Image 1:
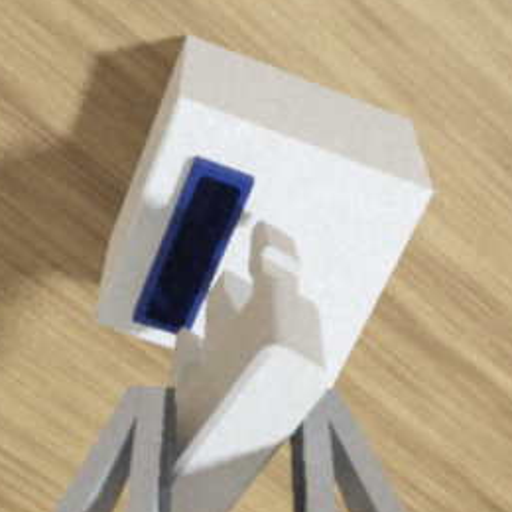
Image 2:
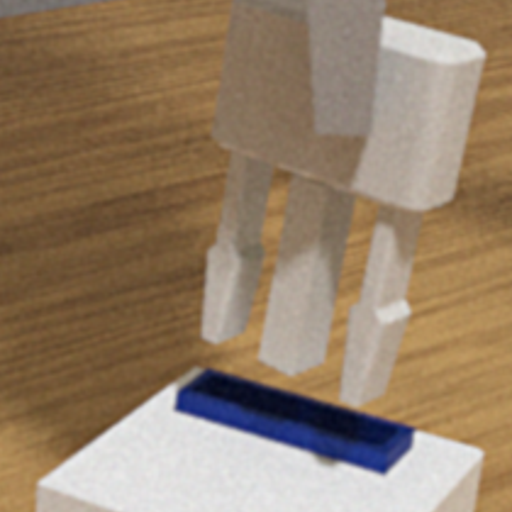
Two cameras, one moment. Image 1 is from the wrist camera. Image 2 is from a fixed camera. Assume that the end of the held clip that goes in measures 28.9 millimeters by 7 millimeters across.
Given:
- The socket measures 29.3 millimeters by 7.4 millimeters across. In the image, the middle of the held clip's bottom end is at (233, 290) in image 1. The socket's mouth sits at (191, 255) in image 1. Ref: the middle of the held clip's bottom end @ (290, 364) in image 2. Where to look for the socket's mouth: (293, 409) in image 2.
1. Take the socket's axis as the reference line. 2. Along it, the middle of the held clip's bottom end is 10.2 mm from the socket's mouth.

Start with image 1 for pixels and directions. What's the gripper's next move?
Swing the held clip's rear end 3° away from the camera, pivoting on its tip. Twist it 11° counterclockwise, as seen from its rear end. Move the held clip 7 mm left and 1 mm towards the camera. Then slide it straight in.
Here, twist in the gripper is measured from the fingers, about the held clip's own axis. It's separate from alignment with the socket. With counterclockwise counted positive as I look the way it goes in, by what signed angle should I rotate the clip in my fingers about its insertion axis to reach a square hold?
32°
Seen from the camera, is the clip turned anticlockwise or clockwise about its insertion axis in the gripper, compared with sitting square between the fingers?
Clockwise
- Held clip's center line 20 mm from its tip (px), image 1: (232, 350)
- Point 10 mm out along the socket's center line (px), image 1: (188, 283)
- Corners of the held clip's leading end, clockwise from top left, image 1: (259, 218), (296, 240), (209, 359), (173, 339)
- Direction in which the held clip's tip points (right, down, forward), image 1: [-0.01, -0.47, 0.88]
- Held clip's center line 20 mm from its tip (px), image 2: (316, 227)
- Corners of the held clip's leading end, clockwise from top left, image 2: (199, 336), (230, 324), (385, 393), (356, 407)
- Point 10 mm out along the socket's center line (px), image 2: (301, 345)
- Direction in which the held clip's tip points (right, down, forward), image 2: [-0.08, 0.89, 0.45]
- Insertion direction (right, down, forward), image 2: [-0.02, 0.90, 0.44]
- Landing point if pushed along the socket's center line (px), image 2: (282, 430)
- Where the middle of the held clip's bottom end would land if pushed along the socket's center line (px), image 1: (234, 261)
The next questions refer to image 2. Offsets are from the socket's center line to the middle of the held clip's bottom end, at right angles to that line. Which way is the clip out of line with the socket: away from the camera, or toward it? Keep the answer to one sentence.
It is out of line toward the camera.
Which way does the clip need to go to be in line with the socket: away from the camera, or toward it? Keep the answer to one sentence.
It needs to go away from the camera.
